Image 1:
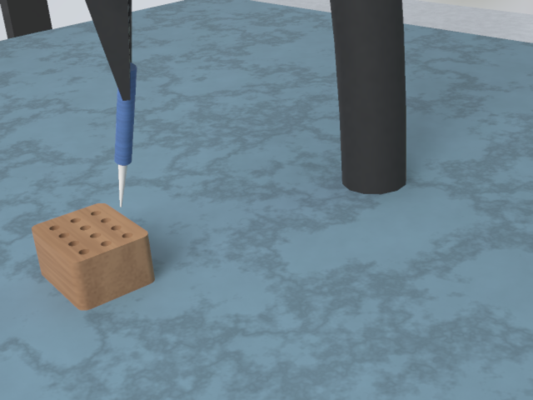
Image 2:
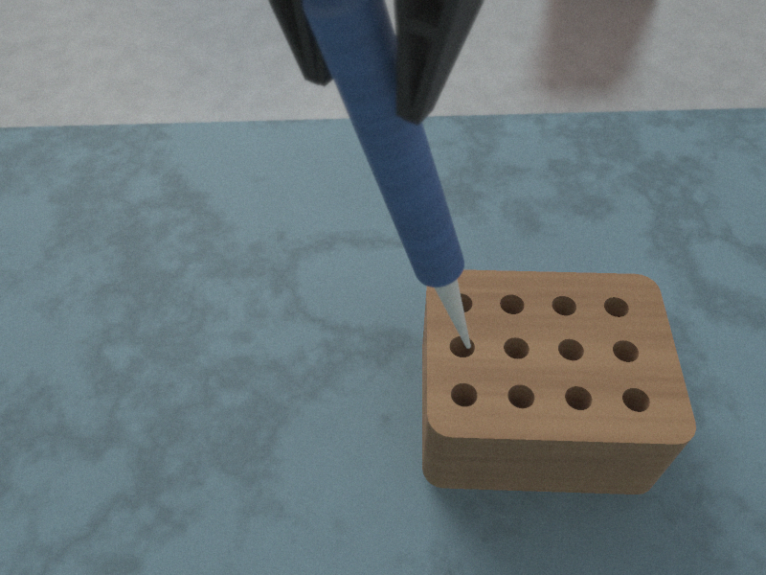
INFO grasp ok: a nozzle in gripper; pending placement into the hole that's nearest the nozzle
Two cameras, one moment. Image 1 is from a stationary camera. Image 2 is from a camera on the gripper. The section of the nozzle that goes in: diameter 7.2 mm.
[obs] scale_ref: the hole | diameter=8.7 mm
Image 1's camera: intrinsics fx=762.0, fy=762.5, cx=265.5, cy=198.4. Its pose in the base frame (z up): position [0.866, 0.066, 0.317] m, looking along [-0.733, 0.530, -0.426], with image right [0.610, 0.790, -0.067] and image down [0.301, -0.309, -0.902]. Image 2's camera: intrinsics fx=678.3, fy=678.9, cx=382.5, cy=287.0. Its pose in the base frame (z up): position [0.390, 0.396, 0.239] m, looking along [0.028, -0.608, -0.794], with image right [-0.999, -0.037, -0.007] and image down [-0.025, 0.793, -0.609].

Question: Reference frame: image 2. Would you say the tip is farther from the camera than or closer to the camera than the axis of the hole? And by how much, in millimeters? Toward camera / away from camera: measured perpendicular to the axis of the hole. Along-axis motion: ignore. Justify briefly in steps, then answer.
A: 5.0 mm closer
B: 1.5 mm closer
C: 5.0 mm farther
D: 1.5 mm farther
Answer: Image 2: tip at (468, 346), hole at (464, 394)
Image 1: tip at (120, 206), hole at (127, 235)
Let g be the gap along the axis, d the offset away from image 2's camera, and s the offset to the right in image 2
s ≈ -1.3 mm
In image 2 it looks 14.2 mm out along the axis: 0.49 g + 0.87 d + 0.01 s = 14.2
In image 1 it looks 22.8 mm out along the axis: 0.89 g - 0.1 d + 0.44 s = 22.8
Solving: g = 26.4 mm, d = 1.5 mm
Answer: D

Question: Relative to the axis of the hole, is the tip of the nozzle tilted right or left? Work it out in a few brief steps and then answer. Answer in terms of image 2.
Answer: Tip at (468, 346)
50 mm back along its center line: (432, 247)
If it were straight, that would be at (487, 232)
The difference has a component of 51.8 px left
At about 4.23 px/mm, that's 51.8 / 4.23 = 12.2 mm
Its top leans asin(12.2 / 50) = 14° that way, so its tip points right
Answer: Right

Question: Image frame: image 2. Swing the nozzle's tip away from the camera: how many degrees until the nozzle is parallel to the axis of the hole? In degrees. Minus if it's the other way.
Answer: -7

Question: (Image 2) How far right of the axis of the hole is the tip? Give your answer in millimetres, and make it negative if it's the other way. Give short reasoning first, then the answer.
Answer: Tip at (468, 346), hole at (464, 394)
Gap along the axis ≈ 26.4 mm
Pushed straight in, it lands at (460, 389)
Its miss has a component of 4.1 px left
Scale that way ≈ 3.1 px/mm
Offset = 4.1 / 3.1 = 1.3 mm
Answer: -1.3
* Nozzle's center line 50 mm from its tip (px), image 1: (123, 151)
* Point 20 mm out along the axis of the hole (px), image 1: (123, 212)
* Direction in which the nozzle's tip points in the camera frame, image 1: [-0.15, 0.81, 0.57]
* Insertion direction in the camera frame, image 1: [0.07, 0.90, 0.43]
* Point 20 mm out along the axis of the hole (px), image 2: (469, 362)
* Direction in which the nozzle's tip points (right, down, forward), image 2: [0.27, 0.54, 0.80]
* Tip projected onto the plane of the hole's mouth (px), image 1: (125, 236)

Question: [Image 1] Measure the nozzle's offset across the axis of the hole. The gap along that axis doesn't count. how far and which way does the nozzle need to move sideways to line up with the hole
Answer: 1.2 mm right

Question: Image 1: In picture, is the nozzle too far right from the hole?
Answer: No
